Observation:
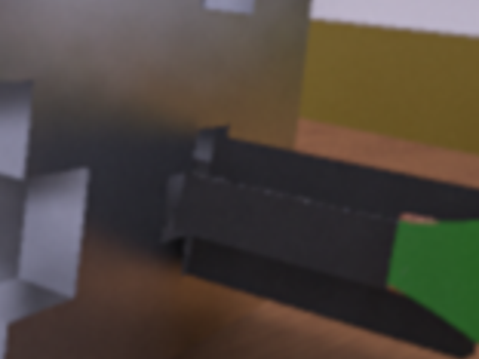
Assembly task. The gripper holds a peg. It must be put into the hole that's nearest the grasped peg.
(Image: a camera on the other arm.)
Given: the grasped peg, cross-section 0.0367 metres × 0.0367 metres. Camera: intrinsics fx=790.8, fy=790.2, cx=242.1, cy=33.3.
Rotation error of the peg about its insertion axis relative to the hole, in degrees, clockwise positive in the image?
+12
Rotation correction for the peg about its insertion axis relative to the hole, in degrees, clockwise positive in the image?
-12
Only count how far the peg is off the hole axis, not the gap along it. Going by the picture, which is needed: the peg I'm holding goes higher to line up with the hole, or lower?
higher
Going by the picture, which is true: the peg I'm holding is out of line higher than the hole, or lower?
lower
